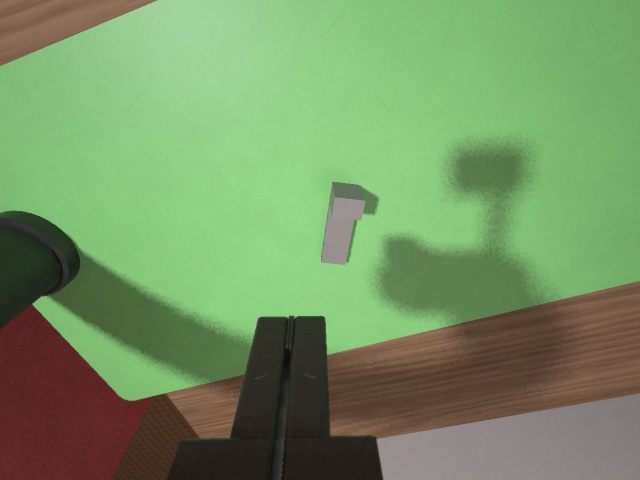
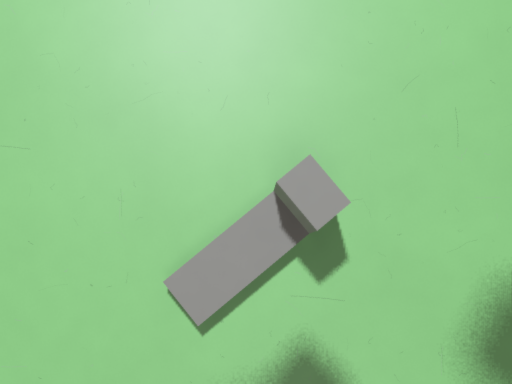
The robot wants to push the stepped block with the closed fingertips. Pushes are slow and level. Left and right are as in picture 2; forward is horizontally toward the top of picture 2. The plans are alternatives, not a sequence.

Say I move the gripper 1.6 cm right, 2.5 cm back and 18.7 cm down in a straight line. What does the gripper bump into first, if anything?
The stepped block

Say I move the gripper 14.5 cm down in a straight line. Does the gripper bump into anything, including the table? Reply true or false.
false

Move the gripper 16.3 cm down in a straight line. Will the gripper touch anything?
No

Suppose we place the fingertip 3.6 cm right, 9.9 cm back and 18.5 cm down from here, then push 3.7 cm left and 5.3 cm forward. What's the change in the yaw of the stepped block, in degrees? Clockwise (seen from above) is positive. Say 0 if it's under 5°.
29

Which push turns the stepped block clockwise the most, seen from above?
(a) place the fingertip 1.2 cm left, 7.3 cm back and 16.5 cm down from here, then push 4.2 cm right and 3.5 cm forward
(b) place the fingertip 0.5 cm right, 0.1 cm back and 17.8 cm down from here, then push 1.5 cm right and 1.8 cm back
(b)

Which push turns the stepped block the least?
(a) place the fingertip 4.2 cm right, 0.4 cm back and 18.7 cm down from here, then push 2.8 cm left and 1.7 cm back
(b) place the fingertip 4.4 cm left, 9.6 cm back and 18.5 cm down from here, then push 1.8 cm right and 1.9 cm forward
(b)
